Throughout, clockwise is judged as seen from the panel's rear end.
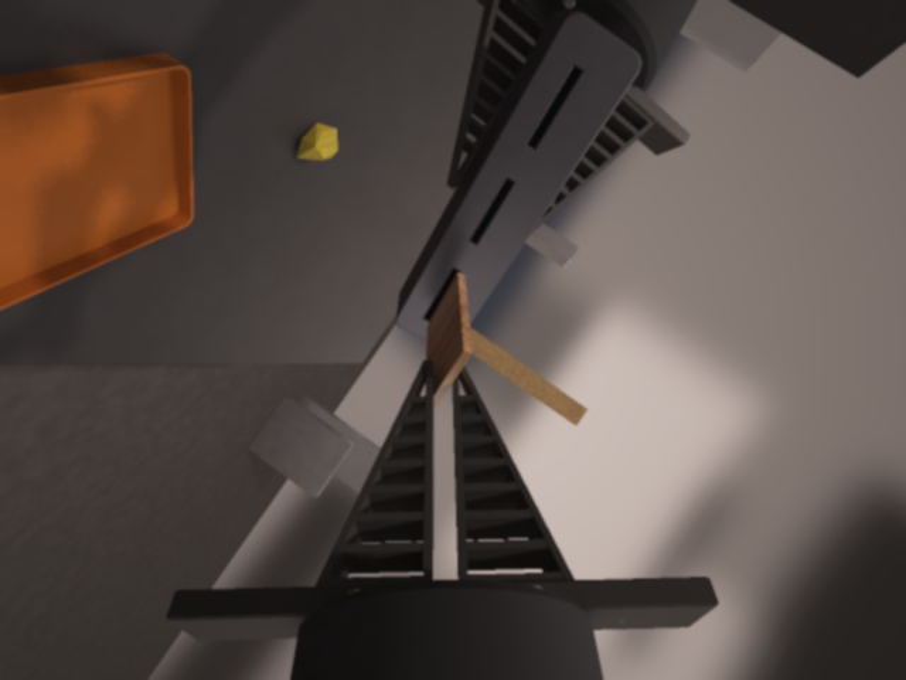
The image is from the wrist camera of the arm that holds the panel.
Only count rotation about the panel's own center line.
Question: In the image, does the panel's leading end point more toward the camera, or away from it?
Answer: Away
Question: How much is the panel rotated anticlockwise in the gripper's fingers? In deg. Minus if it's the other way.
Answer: -27.2
